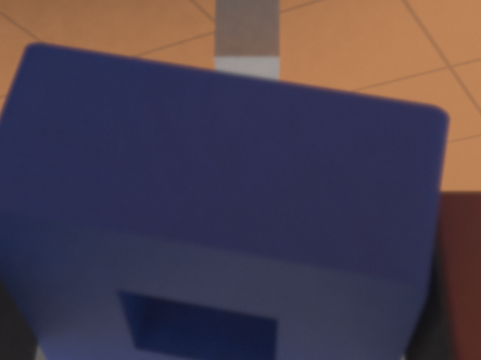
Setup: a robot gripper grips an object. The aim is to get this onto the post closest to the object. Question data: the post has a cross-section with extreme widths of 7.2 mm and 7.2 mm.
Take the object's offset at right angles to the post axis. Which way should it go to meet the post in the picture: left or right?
Right
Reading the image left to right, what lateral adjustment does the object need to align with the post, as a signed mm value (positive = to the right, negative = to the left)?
+0.9 mm
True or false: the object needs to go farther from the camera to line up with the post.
True
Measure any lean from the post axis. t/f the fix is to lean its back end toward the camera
false
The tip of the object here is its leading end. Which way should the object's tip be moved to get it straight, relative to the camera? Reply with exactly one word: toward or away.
toward
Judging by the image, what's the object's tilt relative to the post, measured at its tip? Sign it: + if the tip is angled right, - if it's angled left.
11°
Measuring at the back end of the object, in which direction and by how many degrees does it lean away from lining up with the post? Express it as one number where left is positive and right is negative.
+11°
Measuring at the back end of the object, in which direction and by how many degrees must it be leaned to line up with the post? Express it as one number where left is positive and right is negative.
-11°
